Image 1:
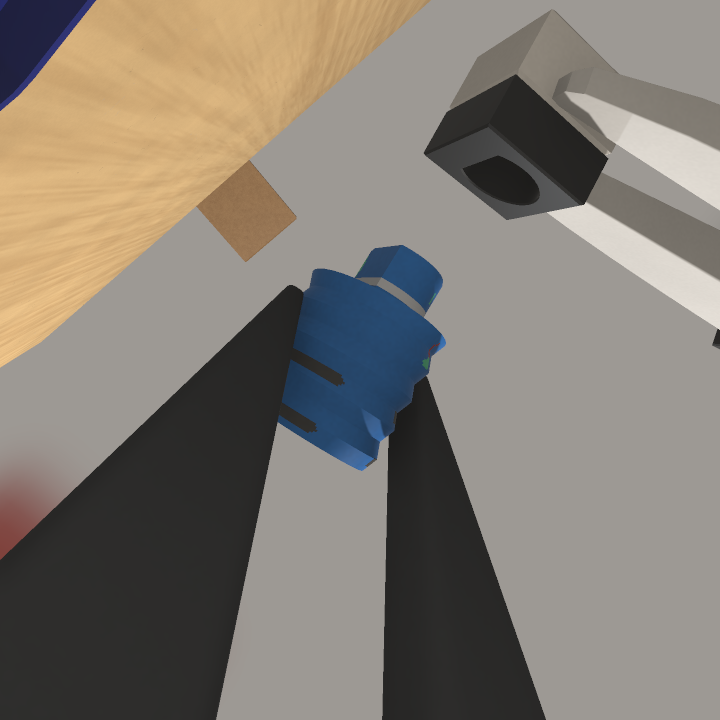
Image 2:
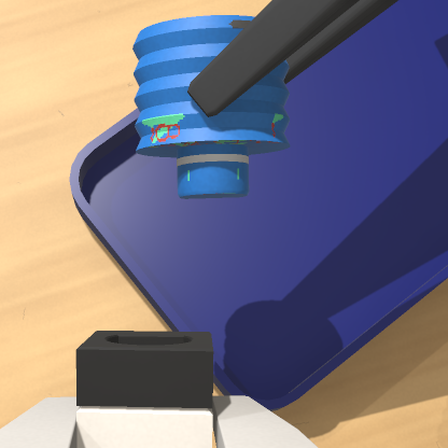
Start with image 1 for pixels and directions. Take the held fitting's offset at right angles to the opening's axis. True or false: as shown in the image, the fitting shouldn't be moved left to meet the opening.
True
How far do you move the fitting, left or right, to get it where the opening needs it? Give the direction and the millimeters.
6.9 mm right
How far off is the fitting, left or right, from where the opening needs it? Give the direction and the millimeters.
6.9 mm left
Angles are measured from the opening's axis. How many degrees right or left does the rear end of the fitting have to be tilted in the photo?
2° right.
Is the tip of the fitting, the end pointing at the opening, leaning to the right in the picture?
Yes
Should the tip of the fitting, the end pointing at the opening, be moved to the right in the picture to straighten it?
No
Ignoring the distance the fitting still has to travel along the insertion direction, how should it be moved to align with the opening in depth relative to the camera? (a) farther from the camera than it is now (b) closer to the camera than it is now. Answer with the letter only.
a
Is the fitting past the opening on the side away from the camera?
No
